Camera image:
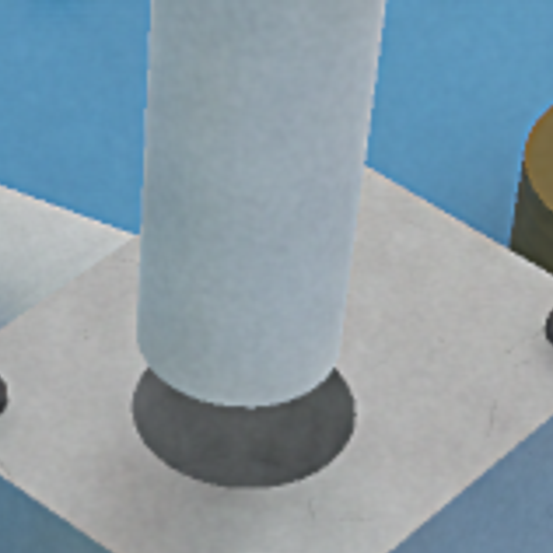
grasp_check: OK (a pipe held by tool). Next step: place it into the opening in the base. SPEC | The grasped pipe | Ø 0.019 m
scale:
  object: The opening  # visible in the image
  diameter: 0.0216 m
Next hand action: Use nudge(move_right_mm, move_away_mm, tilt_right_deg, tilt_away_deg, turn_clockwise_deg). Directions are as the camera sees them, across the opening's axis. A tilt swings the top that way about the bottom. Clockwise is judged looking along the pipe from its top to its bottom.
nudge(0.9, 0.4, -1, 0, 0)
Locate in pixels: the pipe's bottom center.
[238, 335]
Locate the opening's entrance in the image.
[244, 408]
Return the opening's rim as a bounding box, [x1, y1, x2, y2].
[132, 332, 355, 488]
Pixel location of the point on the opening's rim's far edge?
[248, 332]
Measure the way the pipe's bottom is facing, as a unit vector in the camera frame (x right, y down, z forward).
[-0.07, 0.60, 0.80]
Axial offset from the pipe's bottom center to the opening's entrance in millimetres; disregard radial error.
9.5 mm
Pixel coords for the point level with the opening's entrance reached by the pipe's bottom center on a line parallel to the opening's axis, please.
[234, 410]
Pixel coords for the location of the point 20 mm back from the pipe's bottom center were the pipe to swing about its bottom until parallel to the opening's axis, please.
[248, 159]
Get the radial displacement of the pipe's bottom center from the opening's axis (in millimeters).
1.0
